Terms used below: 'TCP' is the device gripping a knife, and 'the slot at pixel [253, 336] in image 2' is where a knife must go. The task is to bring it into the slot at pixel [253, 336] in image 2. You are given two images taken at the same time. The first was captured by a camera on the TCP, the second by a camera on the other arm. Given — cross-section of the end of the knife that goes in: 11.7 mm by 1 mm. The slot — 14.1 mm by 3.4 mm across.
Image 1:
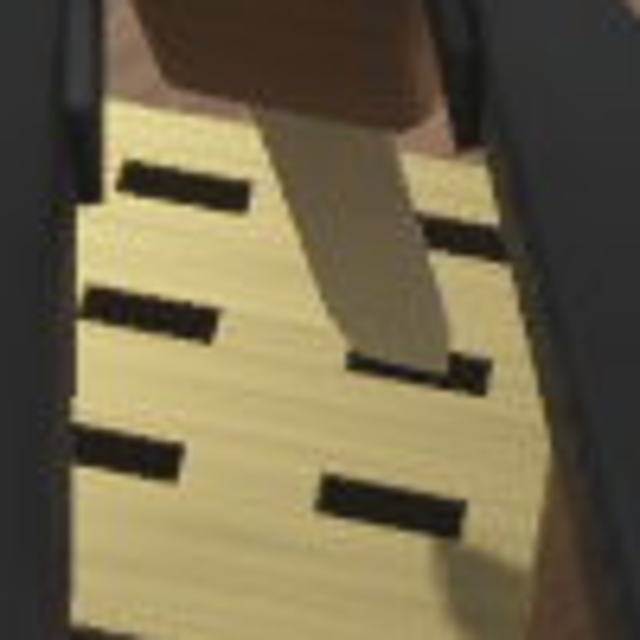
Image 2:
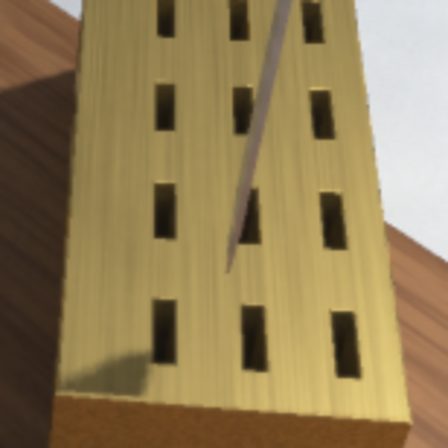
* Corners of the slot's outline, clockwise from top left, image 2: [241, 303], [263, 304], [267, 371], [243, 369]
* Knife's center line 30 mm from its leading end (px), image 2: [269, 70]

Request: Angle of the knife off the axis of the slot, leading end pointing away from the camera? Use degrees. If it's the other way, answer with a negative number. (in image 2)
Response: -7

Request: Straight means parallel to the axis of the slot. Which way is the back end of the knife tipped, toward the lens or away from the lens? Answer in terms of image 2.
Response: Away from the lens
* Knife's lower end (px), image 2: [228, 256]
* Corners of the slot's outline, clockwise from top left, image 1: [353, 335], [490, 361], [484, 395], [345, 369]

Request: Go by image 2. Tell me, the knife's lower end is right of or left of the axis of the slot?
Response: Left
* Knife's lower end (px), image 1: [402, 363]
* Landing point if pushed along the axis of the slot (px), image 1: [408, 427]
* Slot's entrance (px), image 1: [418, 365]
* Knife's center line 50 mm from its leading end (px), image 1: [307, 81]
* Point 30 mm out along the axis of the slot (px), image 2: [288, 184]
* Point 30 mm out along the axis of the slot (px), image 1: [408, 236]
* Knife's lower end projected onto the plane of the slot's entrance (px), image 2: [213, 334]

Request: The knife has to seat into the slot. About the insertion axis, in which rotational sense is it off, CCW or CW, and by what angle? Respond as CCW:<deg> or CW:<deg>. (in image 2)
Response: CW:5

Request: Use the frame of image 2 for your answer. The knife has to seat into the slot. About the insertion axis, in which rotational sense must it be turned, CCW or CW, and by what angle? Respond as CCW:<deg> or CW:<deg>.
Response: CCW:5
